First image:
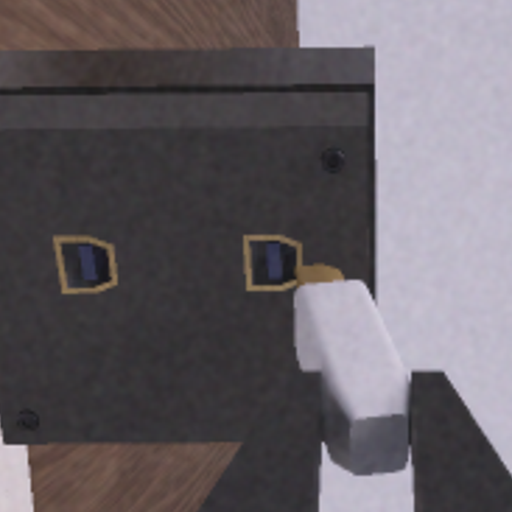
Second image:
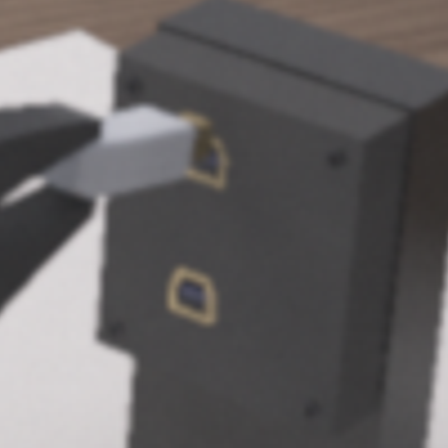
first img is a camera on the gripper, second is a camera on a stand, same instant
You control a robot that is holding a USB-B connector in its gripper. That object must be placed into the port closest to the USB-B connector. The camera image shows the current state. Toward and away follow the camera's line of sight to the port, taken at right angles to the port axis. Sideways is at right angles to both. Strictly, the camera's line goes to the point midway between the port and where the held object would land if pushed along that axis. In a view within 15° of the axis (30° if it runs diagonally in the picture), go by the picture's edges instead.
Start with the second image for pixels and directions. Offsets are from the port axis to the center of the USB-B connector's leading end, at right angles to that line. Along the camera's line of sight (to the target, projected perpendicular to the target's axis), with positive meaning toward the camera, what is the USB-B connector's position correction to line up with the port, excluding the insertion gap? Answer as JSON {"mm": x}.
{"mm": -6}
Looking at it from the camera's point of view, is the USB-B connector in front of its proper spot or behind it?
front
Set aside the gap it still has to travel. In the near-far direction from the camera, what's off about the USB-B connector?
It's too near the camera.
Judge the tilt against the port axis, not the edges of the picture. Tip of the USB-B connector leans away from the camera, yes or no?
Yes
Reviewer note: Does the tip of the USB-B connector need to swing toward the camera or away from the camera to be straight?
The tip needs to swing 7.7° toward the camera.
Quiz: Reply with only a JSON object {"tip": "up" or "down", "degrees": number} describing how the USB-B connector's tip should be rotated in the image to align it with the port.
{"tip": "up", "degrees": 8.8}
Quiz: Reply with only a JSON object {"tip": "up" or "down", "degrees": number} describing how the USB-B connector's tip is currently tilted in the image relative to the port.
{"tip": "down", "degrees": 8.8}
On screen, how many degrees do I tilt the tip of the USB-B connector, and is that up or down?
8.8°, up
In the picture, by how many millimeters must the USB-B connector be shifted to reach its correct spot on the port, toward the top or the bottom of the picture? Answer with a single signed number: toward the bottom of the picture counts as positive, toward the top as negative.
+5 mm
